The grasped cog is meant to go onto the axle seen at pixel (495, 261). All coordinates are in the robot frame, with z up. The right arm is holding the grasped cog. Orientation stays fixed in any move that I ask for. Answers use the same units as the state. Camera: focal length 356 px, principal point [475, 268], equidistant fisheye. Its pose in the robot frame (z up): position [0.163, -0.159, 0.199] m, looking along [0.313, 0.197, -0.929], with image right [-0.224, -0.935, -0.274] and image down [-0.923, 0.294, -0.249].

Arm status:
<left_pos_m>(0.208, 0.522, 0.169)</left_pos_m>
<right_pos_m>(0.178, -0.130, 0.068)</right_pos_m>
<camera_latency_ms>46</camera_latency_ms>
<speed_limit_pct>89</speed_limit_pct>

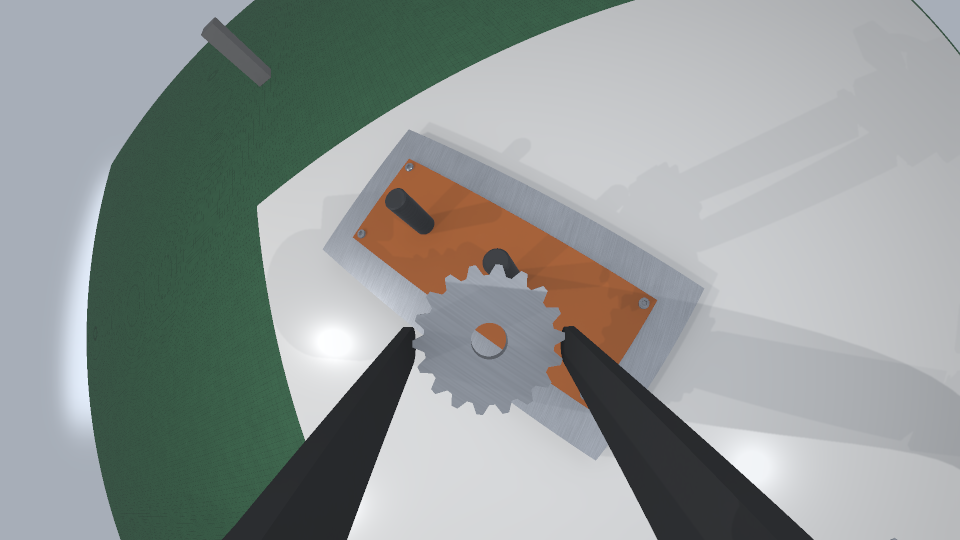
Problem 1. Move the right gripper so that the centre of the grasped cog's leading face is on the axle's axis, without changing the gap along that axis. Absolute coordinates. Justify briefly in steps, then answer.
Now at (0.178, -0.130, 0.068)
Move by (0.033, -0.008, 0.000)
x: 0.178 + 0.033 = 0.211
y: -0.130 - 0.008 = -0.138
z: 0.068 + 0.000 = 0.068
So: (0.211, -0.138, 0.068)
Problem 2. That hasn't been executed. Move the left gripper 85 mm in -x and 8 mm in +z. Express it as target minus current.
(-0.085, 0.000, 0.008)
